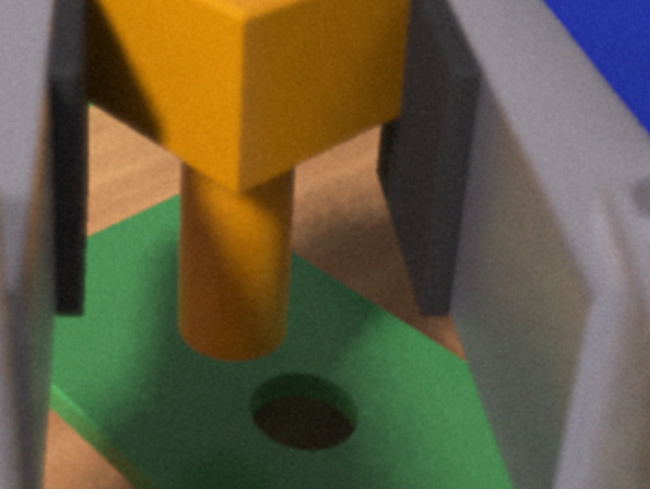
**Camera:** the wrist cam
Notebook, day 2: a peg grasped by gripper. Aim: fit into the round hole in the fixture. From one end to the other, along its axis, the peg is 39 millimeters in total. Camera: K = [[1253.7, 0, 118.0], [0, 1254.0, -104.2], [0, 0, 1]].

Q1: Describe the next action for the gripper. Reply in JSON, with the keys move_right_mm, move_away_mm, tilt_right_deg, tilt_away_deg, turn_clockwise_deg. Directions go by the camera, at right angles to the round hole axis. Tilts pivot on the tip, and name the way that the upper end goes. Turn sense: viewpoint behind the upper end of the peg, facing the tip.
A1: {"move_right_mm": 7.2, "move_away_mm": 1.3, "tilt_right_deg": 0, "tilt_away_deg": 0, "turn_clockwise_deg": 0}
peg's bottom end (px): (231, 324)
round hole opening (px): (303, 410)
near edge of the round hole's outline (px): (303, 450)
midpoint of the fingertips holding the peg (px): (236, 65)
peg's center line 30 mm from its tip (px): (242, 36)
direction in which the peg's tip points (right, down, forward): [0.00, 0.94, 0.33]
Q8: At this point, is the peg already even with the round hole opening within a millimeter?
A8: no
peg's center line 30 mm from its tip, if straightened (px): (242, 36)
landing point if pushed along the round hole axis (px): (228, 411)
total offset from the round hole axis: 7.3 mm
